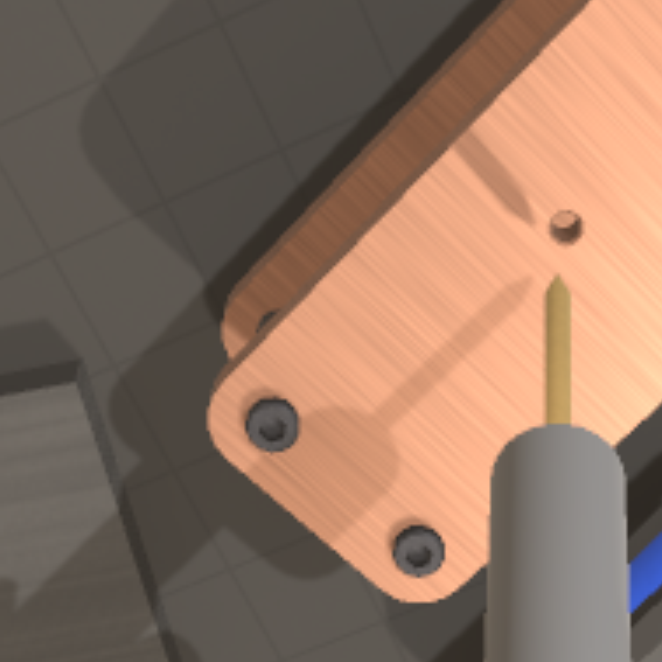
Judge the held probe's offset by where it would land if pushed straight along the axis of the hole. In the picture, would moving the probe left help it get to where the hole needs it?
No
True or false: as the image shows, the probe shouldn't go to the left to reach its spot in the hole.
True
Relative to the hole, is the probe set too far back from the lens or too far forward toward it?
Too far back from the lens, 2.4 mm.
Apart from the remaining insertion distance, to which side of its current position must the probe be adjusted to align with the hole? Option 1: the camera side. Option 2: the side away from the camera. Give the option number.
1
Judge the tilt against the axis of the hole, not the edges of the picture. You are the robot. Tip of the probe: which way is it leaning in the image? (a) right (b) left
a
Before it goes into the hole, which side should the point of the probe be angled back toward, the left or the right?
It should be angled back toward the left.
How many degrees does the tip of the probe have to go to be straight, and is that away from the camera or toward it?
7°, away from the camera
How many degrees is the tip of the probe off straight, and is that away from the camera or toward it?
7°, toward the camera
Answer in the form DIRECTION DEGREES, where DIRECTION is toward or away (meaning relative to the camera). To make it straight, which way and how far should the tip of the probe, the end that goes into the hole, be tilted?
away 7
